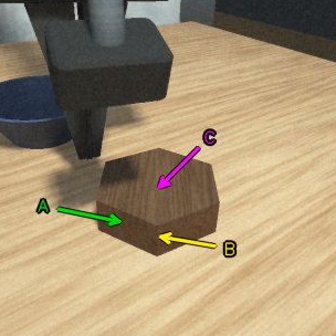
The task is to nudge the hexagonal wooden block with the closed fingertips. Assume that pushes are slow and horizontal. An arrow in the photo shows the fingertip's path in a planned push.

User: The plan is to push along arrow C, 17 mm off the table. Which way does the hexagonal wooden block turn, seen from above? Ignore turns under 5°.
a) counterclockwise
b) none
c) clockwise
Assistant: b
